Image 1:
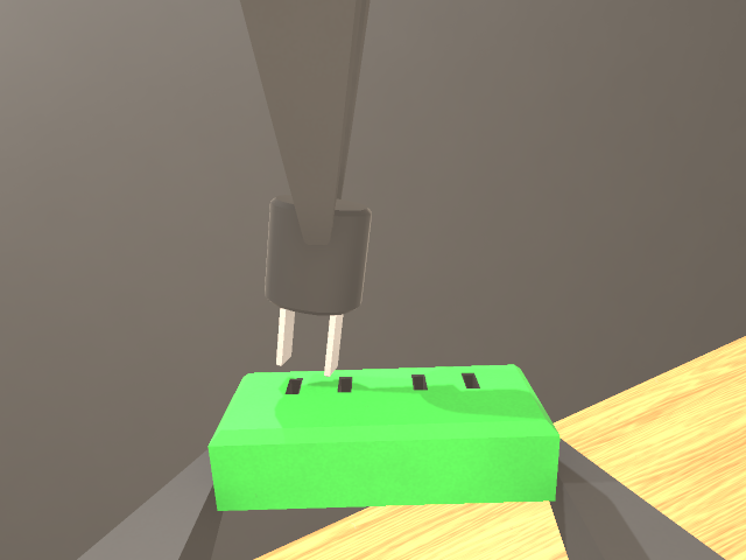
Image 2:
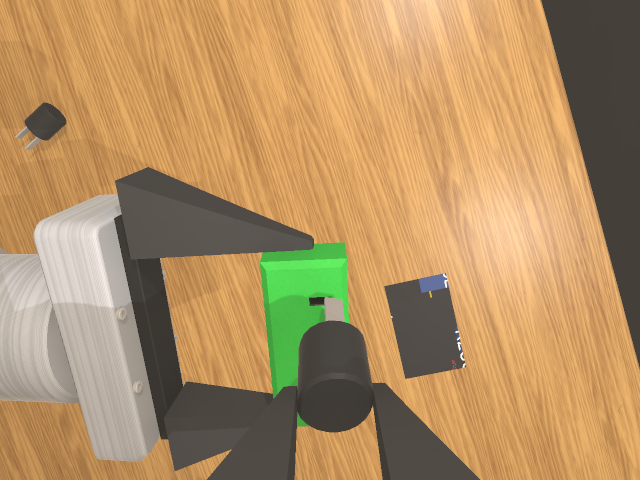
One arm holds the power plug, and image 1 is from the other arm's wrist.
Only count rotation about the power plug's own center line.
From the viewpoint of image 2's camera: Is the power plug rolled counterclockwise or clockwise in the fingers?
Clockwise
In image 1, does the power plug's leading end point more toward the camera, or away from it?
Away
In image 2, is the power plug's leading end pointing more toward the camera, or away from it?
Away
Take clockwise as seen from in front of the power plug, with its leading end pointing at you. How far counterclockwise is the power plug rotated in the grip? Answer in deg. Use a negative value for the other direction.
14
